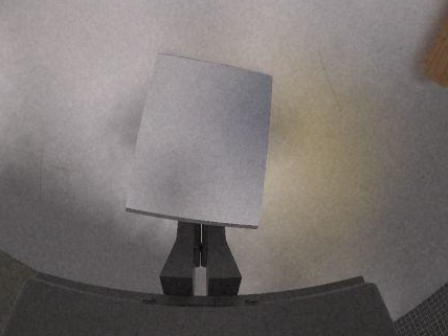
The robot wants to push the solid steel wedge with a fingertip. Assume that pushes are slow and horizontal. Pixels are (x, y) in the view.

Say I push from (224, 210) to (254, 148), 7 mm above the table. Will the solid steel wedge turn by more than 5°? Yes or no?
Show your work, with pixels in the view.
In the view, it goes mostly up.
The center of mass is at (201, 144). Projected to the push's height, it's at (201, 137).
The push's line passes right of the center of mass.
Pushing up, right of the center of mass, turns it counterclockwise.
Answer: Yes
